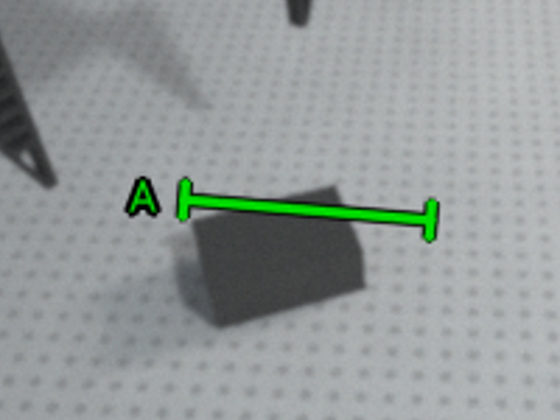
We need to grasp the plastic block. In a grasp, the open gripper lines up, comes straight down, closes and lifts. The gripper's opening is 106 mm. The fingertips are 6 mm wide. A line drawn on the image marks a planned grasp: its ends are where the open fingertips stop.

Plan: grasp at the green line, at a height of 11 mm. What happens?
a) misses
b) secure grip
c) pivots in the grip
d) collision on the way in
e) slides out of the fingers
e
